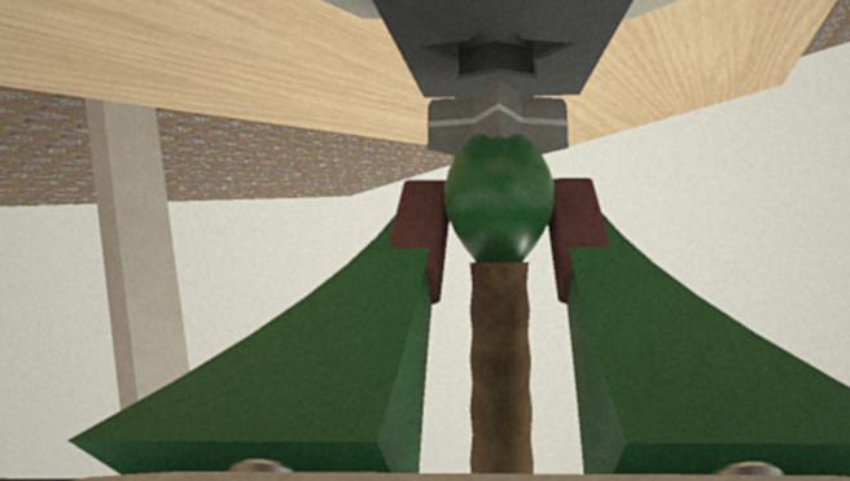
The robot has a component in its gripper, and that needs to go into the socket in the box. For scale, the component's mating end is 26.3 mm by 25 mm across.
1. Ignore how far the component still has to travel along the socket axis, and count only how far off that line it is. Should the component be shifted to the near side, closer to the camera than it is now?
Yes

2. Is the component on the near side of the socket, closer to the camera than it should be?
No

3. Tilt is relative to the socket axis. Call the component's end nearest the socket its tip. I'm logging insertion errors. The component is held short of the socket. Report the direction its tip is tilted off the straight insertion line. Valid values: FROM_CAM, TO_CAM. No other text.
FROM_CAM

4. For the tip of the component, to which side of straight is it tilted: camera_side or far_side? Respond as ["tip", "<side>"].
["tip", "far_side"]
